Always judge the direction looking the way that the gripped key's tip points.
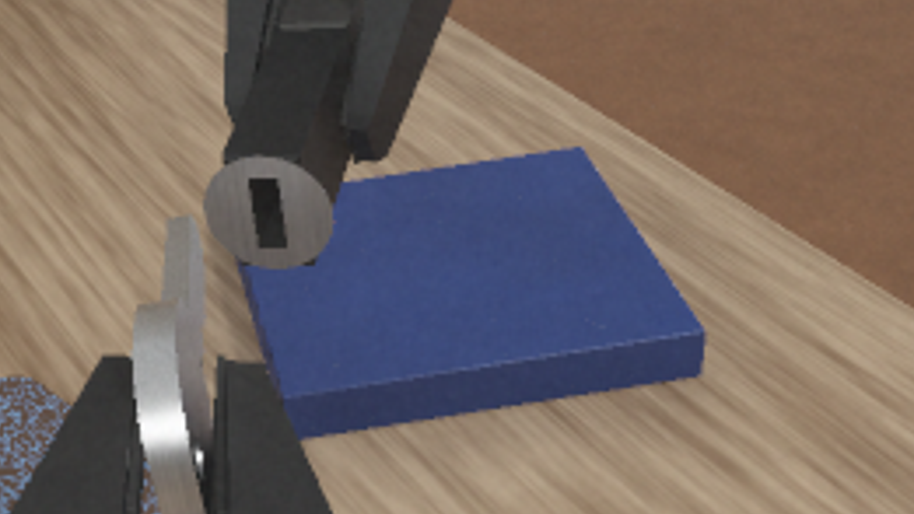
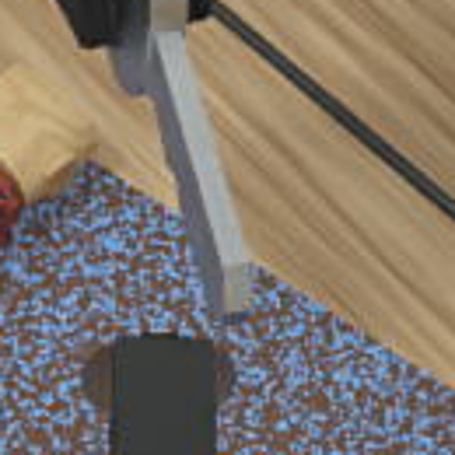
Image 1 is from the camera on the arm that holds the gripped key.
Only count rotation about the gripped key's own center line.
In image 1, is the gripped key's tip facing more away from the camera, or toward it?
away
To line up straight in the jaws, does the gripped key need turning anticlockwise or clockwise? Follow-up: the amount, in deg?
14° clockwise
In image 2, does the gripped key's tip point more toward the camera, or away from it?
toward
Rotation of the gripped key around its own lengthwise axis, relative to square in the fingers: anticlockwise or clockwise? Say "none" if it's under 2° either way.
anticlockwise
